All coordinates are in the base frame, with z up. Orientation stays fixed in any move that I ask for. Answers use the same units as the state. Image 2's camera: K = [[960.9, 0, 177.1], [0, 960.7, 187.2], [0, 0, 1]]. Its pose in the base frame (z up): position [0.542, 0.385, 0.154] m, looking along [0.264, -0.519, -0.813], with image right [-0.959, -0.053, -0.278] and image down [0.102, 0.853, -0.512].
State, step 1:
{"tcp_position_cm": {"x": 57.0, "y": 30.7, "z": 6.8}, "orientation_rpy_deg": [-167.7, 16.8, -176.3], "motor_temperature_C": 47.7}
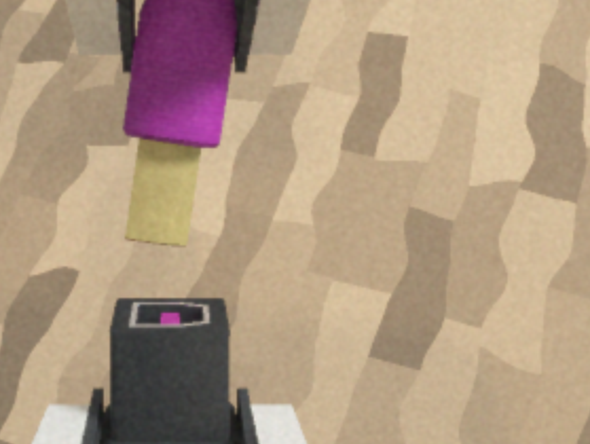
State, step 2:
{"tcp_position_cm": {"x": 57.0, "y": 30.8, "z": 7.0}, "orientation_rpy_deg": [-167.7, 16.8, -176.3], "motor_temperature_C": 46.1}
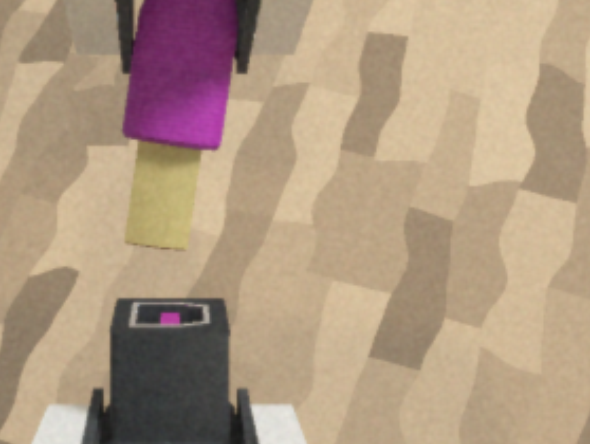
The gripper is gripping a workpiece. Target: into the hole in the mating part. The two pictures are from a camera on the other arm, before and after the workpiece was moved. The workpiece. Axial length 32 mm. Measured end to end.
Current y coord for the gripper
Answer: 30.8 cm
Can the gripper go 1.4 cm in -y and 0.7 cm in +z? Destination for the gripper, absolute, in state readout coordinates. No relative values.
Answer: {"x": 57.0, "y": 29.4, "z": 7.7}
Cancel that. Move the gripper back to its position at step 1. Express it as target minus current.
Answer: {"x": 0.0, "y": -0.1, "z": -0.2}
